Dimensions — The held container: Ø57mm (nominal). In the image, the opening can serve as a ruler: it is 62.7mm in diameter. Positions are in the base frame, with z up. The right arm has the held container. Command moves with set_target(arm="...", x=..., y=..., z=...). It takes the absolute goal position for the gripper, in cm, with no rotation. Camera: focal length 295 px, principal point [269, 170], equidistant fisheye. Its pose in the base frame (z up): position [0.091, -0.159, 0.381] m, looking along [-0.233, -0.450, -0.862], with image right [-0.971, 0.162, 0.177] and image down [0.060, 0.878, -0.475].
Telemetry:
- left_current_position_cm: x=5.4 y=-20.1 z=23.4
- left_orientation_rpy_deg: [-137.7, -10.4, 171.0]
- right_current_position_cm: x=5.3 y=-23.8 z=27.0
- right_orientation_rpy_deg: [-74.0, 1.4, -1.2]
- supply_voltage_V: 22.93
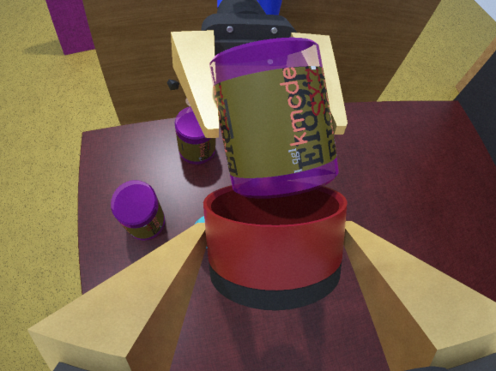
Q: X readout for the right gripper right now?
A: 5.3 cm
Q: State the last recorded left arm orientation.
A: [-137.7, -10.4, 171.0]
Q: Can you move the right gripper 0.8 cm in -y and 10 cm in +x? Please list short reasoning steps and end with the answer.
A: Now at x=5.3 y=-23.8 z=27.0
Move by x=10.0 y=-0.8 z=0.0
x: 5.3 + 10.0 = 15.3
y: -23.8 - 0.8 = -24.6
z: 27.0 + 0.0 = 27.0
=> set_target(arm="right", x=15.3, y=-24.6, z=27.0)
